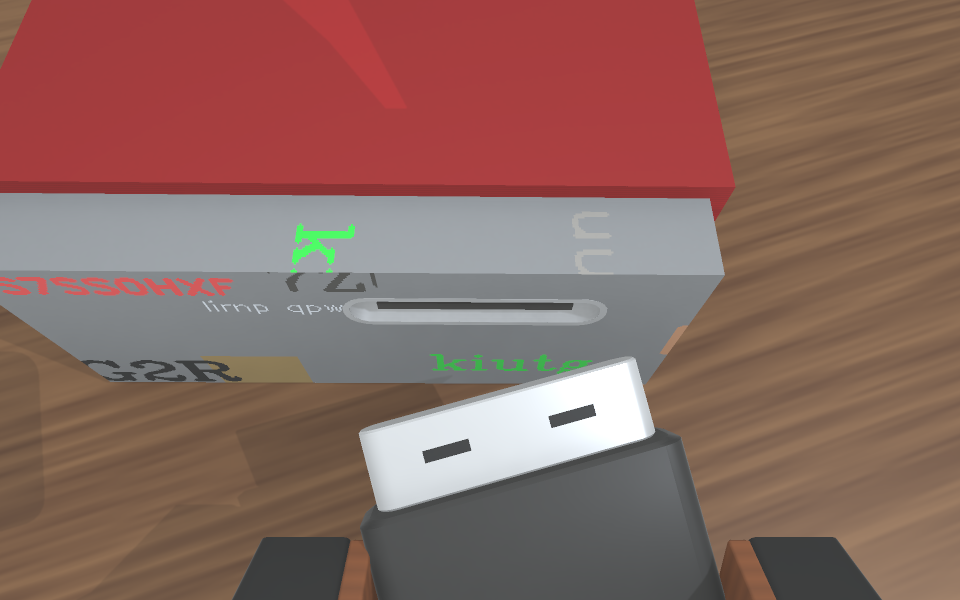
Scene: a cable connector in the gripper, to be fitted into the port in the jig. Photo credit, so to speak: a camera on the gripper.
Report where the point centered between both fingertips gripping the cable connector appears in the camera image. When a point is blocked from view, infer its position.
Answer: [545, 594]
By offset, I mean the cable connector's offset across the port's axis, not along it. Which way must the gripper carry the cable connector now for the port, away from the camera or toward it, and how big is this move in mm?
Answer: Away from the camera, 6.7 mm.
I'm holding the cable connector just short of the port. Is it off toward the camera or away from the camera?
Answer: It's off toward the camera.
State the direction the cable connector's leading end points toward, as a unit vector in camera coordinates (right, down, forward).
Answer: [-0.26, -0.97, 0.04]
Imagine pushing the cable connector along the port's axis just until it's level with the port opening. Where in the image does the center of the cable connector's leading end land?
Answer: [496, 288]
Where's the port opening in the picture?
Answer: [475, 312]
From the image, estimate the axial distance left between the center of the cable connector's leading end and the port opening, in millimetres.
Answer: 13.4 mm
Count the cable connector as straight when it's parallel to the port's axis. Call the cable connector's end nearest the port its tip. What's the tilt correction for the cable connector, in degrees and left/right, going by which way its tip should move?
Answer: 14.5° right
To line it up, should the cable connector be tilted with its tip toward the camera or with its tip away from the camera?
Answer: Tilt it 25.0° with its tip away from the camera.
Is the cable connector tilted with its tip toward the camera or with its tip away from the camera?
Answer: It's tilted 25.0° with its tip toward the camera.
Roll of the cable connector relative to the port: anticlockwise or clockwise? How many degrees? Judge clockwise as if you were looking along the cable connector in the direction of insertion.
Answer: anticlockwise, 0.8°
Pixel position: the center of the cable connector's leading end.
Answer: [497, 393]
